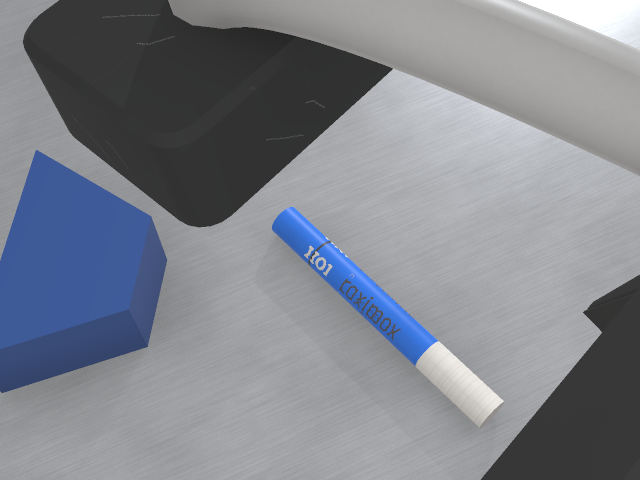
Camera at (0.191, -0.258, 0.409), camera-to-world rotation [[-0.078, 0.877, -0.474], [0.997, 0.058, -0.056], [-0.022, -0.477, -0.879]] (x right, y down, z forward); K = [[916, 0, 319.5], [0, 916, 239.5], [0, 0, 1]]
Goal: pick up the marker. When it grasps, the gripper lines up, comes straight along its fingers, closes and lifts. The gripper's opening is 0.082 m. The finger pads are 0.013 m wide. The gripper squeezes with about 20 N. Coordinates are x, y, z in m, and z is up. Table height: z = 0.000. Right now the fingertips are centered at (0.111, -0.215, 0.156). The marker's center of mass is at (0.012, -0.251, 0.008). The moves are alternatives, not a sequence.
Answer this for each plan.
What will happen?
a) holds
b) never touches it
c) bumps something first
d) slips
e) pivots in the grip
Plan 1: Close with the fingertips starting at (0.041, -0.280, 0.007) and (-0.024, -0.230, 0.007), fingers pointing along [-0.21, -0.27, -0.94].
a
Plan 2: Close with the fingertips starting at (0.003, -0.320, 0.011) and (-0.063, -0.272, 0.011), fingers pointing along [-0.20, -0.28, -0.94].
a
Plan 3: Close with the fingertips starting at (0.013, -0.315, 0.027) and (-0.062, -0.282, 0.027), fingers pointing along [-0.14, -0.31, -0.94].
b
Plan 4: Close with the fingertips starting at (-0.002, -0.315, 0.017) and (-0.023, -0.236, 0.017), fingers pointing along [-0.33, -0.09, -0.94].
d
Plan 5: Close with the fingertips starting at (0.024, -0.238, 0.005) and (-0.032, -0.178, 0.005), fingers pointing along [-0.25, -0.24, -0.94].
c
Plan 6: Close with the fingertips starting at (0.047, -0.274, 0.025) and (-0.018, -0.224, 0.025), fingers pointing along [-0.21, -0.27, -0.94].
b
